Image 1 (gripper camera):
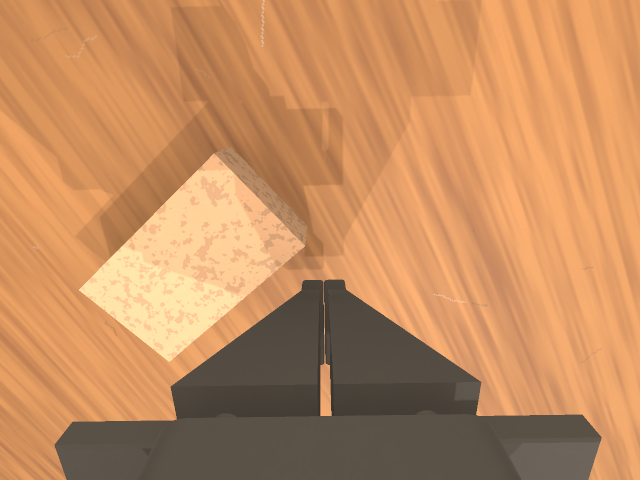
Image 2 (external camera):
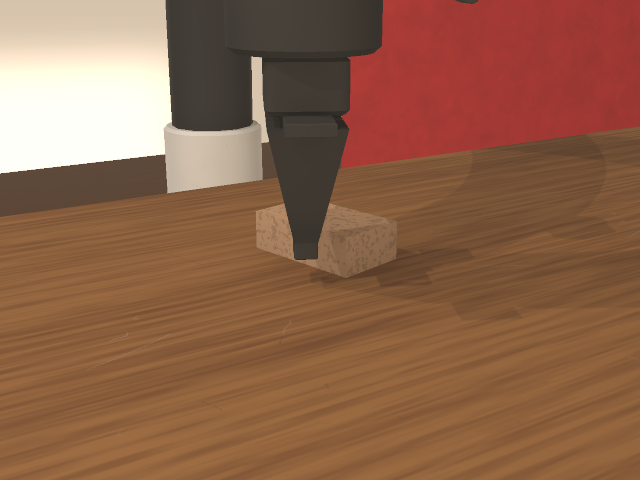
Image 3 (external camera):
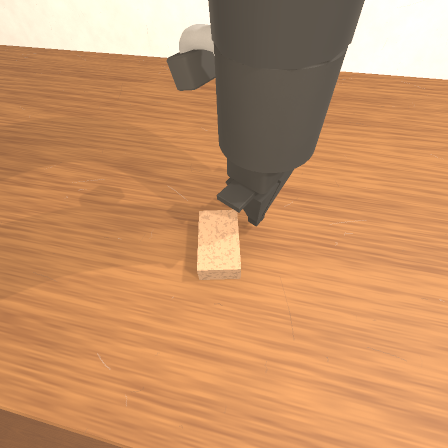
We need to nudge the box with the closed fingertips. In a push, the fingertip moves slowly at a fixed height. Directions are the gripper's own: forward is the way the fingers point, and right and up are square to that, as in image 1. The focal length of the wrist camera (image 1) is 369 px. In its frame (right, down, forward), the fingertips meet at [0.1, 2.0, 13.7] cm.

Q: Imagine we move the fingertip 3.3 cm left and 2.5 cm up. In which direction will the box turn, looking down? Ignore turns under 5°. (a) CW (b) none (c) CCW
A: c

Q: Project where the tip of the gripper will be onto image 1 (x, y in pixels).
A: [228, 230]

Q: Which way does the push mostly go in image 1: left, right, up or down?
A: left

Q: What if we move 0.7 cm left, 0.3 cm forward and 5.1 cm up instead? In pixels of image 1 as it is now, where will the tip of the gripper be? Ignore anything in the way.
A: [299, 151]
